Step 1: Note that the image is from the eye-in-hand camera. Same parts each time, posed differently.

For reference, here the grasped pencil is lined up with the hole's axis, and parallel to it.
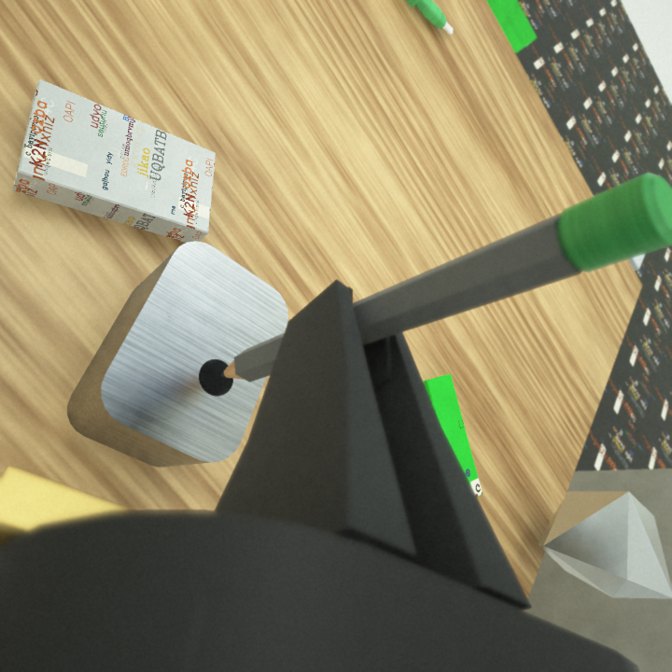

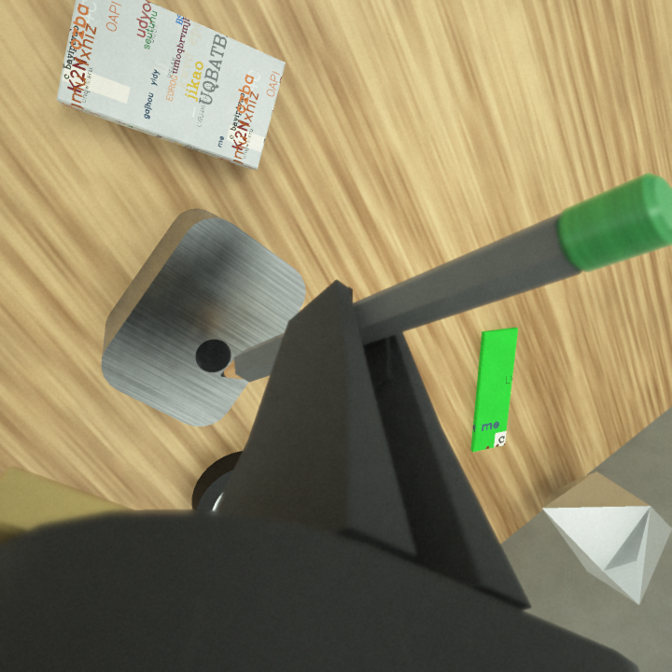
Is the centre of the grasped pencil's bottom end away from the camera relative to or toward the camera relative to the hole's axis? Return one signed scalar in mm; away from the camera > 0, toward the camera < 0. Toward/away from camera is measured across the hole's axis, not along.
1
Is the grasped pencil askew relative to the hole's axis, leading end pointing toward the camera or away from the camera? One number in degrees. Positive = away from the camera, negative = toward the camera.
21
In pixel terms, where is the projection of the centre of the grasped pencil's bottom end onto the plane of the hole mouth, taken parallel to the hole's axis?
(214, 358)
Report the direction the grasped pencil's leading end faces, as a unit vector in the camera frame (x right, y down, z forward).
[-0.61, 0.23, 0.76]

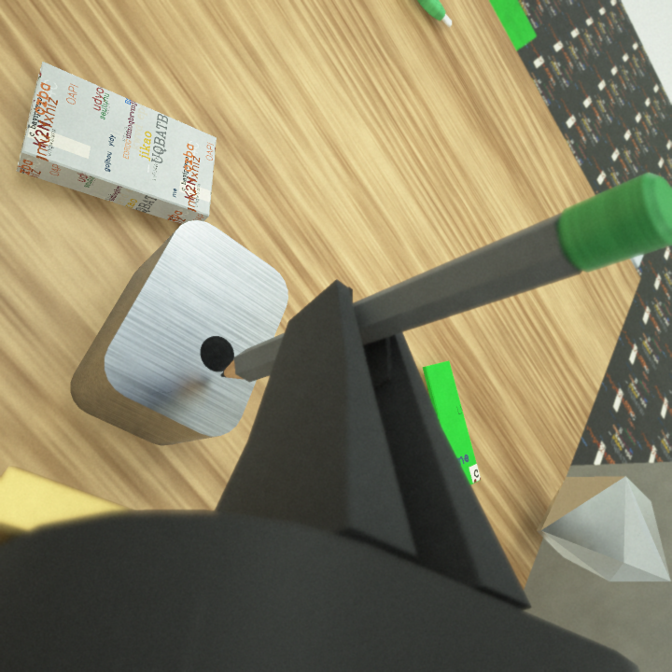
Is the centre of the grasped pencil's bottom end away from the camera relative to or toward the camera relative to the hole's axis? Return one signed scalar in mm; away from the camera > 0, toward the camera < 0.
-4
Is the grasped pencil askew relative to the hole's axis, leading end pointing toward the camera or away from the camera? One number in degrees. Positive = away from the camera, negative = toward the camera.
0
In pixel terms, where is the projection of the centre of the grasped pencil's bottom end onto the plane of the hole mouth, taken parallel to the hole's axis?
(216, 377)
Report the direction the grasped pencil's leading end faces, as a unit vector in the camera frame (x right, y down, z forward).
[-0.61, 0.23, 0.76]

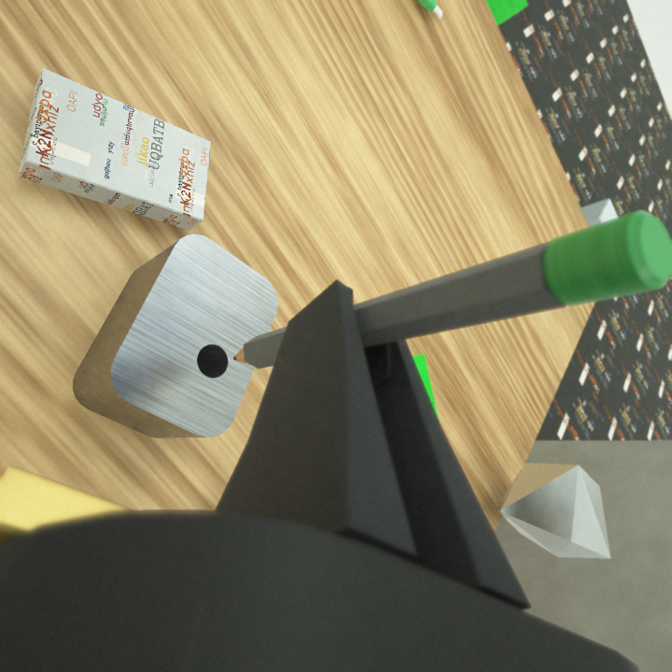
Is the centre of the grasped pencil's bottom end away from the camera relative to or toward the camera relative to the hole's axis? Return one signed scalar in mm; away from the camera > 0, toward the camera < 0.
-3
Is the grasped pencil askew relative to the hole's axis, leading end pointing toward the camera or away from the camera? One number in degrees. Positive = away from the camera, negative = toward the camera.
7
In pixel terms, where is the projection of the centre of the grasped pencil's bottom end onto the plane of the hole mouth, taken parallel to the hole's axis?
(206, 365)
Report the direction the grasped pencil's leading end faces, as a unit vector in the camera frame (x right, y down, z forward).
[-0.55, 0.15, 0.82]
